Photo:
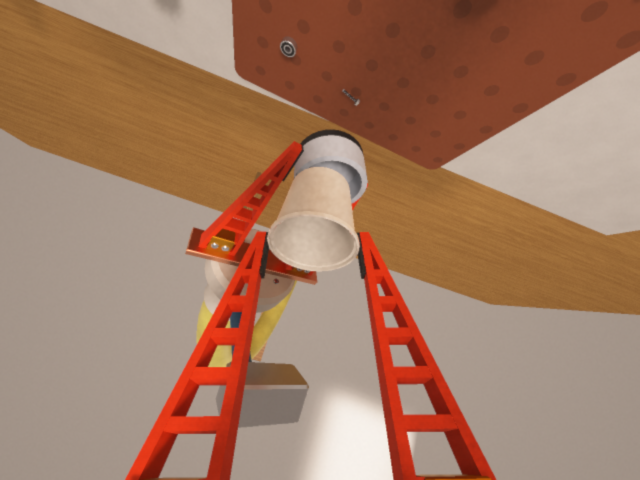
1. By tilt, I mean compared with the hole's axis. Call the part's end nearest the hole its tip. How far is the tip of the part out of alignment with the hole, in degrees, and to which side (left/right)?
5.7 degrees, right
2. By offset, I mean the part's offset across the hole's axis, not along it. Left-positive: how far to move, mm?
-6 mm
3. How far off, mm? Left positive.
6 mm
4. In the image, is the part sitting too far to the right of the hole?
No
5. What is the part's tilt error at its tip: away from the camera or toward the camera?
The tip is off by 6.3° away from the camera.
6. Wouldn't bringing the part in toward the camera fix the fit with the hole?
No
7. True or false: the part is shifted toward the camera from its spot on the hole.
True
